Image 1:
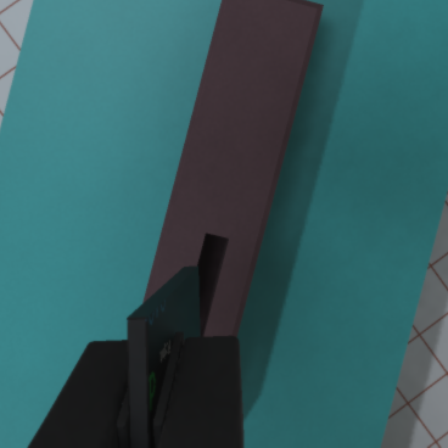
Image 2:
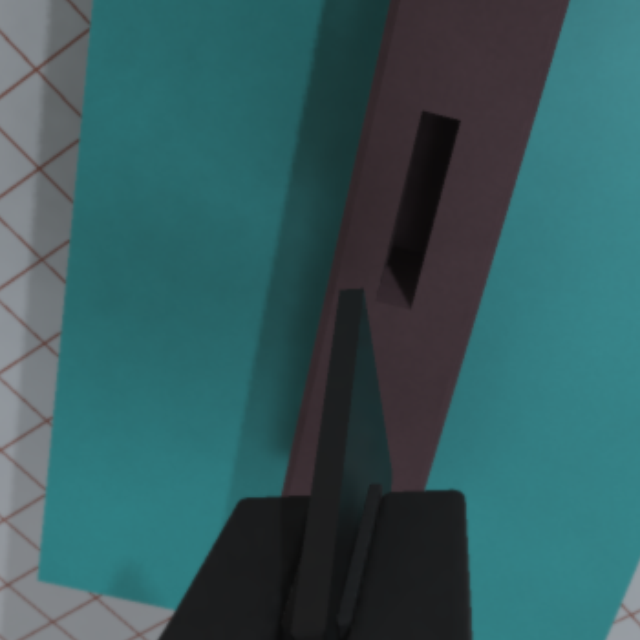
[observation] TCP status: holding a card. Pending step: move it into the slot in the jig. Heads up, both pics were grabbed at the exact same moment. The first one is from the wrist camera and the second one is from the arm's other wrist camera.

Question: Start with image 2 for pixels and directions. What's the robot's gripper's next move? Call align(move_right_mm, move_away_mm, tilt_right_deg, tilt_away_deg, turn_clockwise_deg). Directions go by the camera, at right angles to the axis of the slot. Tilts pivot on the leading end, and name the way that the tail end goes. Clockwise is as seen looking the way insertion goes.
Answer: align(0.0, -2.8, -8, -5, 17)

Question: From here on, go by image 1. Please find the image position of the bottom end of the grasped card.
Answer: [193, 350]

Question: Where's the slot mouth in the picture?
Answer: [199, 304]

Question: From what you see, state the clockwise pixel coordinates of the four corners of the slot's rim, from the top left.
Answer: [205, 232], [229, 238], [193, 376], [169, 371]

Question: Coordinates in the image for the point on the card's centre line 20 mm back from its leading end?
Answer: [164, 399]

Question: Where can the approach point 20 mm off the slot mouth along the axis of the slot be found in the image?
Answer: [192, 349]

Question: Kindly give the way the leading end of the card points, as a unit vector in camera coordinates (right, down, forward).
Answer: [0.03, 0.10, 0.99]

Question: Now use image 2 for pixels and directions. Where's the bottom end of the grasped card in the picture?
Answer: [367, 385]

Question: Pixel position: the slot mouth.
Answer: [416, 214]

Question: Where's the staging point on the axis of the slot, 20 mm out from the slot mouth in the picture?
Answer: [387, 316]

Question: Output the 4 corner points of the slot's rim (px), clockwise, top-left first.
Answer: [422, 110], [460, 120], [410, 309], [375, 301]

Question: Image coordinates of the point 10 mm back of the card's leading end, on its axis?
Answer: [359, 473]

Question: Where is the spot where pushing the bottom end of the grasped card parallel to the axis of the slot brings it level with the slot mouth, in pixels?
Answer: [411, 234]

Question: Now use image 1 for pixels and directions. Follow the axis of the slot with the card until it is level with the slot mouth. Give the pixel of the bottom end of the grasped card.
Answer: [203, 290]
